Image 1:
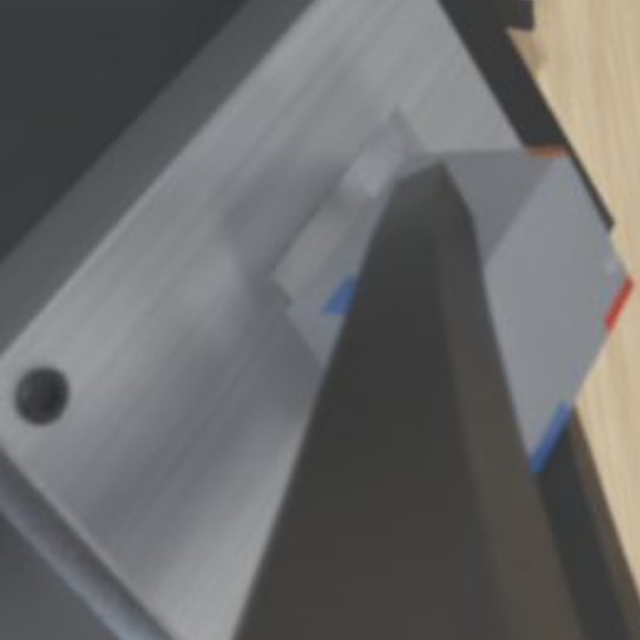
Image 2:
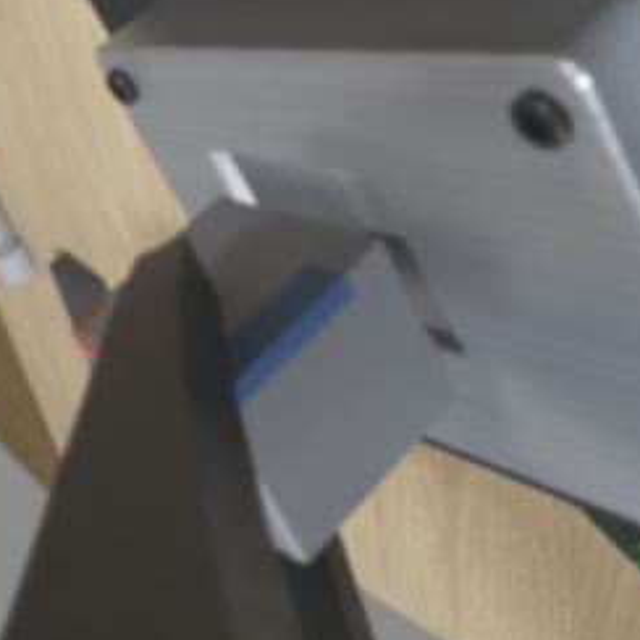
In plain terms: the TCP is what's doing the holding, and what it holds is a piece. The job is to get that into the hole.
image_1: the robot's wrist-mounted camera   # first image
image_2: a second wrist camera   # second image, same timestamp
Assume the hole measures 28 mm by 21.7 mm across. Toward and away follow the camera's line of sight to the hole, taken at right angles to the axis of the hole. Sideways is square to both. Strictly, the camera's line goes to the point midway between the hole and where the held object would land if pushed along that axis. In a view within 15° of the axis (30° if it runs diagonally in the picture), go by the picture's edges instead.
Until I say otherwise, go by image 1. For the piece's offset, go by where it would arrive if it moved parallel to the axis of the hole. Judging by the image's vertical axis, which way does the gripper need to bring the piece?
Up
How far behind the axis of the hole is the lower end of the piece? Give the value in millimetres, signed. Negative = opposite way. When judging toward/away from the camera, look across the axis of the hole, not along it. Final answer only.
-5
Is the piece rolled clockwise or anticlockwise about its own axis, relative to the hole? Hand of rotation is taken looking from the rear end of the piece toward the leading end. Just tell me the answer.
clockwise
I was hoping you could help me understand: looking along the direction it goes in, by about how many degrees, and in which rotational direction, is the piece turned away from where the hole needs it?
3° clockwise
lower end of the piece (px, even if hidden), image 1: (387, 293)
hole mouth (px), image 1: (382, 251)
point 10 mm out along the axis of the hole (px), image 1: (441, 253)
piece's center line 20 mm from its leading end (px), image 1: (520, 300)
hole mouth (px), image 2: (328, 246)
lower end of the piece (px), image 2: (335, 287)
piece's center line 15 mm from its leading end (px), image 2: (242, 377)
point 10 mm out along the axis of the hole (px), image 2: (270, 301)
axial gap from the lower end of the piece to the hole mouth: 5 mm
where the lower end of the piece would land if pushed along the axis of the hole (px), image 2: (367, 256)
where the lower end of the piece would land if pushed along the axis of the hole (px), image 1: (355, 290)
